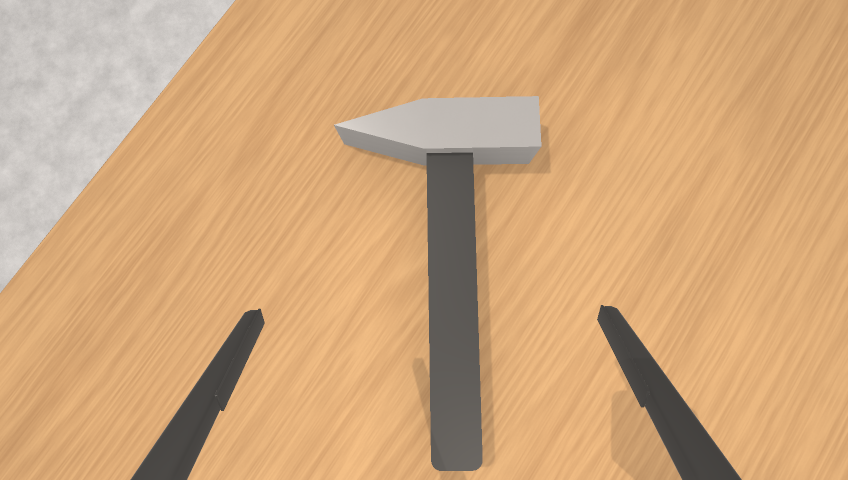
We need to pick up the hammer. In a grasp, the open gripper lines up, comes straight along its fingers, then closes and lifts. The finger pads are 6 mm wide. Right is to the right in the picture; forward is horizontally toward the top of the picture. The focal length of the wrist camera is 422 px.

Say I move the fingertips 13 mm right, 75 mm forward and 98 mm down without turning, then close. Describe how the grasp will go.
It's held firmly, and lifts cleanly.
